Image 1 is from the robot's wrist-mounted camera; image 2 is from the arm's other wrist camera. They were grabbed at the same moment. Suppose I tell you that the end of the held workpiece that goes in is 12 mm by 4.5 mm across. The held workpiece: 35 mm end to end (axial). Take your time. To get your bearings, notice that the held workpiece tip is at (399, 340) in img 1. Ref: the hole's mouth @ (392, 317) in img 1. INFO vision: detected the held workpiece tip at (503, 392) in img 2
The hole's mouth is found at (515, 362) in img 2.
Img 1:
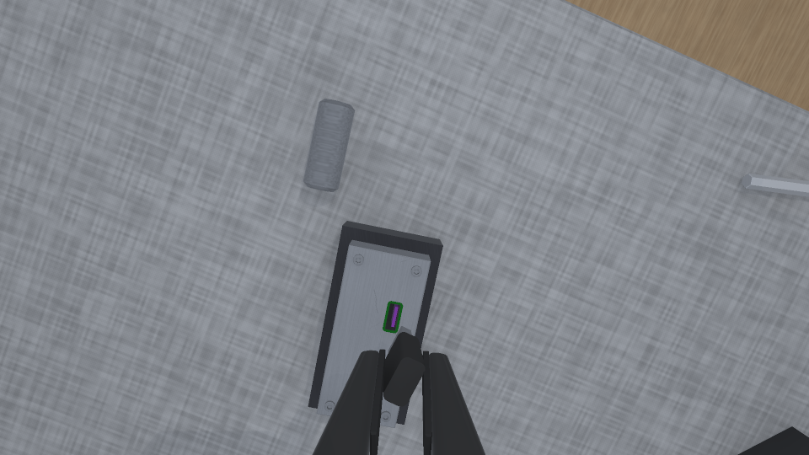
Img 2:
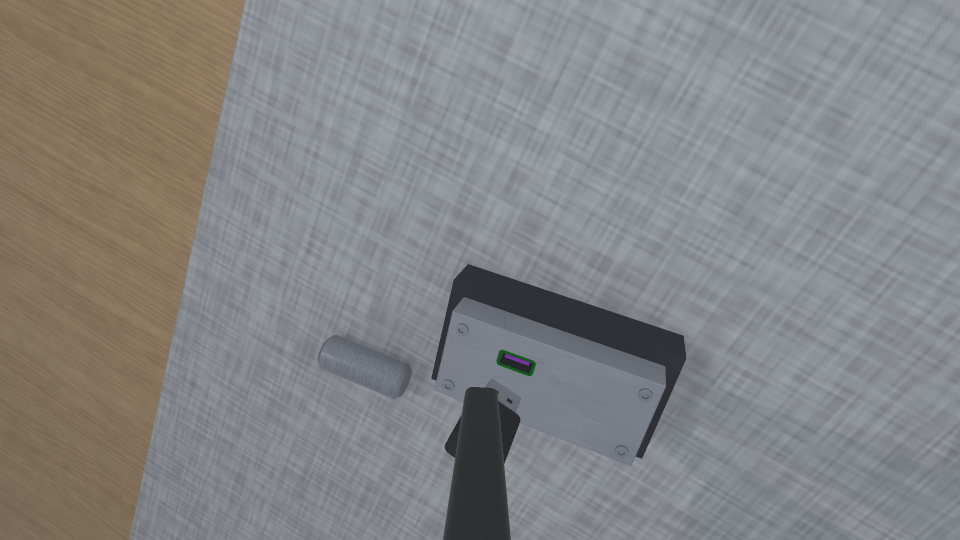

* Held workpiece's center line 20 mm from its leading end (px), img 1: (401, 362)
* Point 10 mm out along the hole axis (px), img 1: (392, 324)
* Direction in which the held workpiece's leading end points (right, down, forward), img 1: [-0.05, -0.13, 0.99]
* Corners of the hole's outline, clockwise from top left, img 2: (501, 351), (533, 363), (529, 373), (498, 362)
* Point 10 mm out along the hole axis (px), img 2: (509, 376)
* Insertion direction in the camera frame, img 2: [0.29, -0.32, 0.90]
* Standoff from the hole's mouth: 24.7 mm
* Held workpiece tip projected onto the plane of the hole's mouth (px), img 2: (519, 356)
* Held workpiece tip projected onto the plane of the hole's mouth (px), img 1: (399, 319)

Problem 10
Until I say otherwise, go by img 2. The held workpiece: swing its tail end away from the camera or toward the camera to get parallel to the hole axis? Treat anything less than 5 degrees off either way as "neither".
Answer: neither

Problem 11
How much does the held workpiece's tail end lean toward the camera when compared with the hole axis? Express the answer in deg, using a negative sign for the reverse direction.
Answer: 2.5

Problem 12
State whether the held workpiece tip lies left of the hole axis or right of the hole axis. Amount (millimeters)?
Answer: 0.3 mm right

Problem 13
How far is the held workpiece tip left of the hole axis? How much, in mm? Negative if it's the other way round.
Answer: -0.3

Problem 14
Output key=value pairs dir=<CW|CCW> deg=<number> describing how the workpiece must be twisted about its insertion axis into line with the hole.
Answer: dir=CCW deg=16.0

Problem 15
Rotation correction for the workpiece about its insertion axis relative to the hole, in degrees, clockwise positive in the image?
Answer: -16.0

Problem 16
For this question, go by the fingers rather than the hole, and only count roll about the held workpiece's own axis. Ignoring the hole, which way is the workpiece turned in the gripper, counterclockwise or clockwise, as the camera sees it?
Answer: It's turned clockwise in the gripper.

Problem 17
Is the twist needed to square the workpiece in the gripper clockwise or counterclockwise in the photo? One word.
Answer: counterclockwise

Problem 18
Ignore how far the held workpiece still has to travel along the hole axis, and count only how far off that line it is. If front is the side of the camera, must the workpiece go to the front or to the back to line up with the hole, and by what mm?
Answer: To the back, 3.2 mm.

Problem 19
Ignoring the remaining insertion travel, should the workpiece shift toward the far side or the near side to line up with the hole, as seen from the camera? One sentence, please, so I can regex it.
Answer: It should shift toward the far side.

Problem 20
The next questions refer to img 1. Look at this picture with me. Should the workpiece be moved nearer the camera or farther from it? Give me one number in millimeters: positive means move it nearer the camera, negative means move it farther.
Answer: +1.2 mm

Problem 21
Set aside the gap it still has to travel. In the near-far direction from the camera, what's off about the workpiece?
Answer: It's too far from the camera.
